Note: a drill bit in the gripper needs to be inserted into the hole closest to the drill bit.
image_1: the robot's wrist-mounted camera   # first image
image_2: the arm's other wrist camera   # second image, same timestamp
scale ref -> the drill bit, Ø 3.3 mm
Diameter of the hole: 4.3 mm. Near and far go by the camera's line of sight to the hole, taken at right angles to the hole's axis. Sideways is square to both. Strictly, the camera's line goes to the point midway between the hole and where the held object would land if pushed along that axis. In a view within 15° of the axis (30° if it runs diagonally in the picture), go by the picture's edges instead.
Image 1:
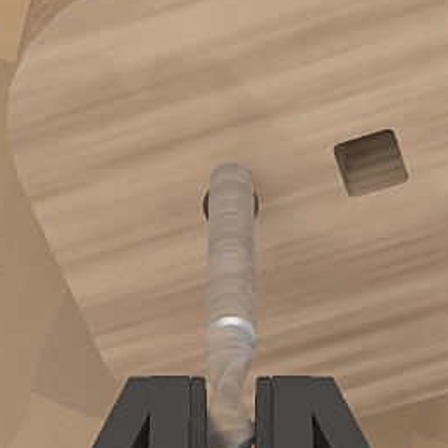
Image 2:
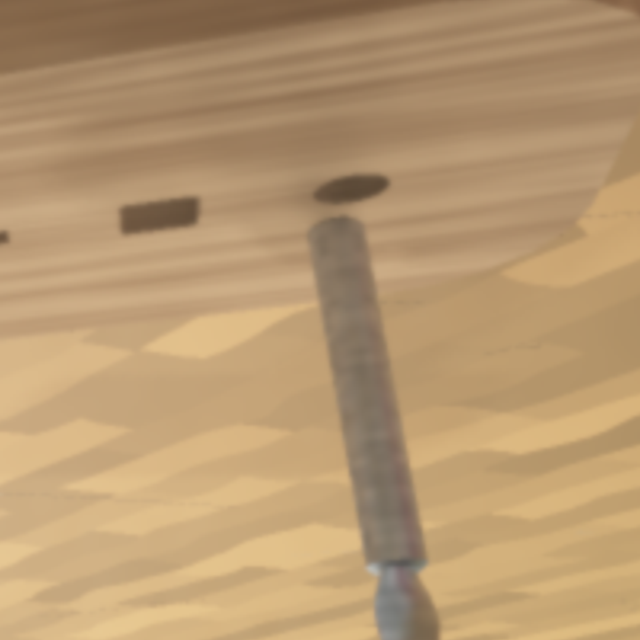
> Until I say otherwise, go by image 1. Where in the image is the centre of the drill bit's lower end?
(231, 180)

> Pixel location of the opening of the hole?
(230, 206)

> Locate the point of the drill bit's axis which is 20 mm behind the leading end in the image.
(231, 322)

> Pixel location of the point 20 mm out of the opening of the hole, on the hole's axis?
(230, 348)

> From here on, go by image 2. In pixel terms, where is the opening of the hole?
(351, 189)

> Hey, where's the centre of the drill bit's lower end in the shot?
(334, 225)

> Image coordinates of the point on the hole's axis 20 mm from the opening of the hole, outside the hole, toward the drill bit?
(410, 501)

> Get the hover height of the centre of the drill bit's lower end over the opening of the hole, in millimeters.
1.1

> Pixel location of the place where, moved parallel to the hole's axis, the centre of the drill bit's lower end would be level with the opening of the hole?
(331, 208)

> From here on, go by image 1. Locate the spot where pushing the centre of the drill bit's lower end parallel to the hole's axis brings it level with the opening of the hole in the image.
(231, 173)

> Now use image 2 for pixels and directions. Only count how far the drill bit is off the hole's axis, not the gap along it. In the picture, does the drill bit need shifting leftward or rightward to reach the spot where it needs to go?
It needs shifting rightward.

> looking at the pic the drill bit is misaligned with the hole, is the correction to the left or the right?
to the right

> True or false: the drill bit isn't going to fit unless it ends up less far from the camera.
True

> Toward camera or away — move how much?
2.5 mm toward the camera.

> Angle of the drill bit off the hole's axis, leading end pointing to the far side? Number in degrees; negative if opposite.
0.0

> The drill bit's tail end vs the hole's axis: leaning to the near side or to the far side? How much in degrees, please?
0.0°

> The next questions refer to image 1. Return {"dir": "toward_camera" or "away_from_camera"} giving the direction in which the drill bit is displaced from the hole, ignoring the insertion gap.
{"dir": "toward_camera"}

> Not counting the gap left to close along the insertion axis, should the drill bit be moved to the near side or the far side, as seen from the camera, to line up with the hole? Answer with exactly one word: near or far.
far
